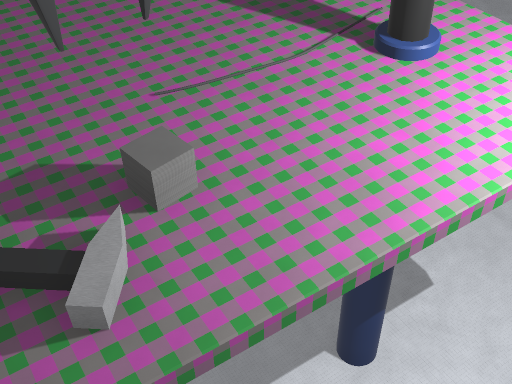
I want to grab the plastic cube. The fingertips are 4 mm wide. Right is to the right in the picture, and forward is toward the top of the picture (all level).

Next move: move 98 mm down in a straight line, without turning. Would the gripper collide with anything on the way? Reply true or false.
false
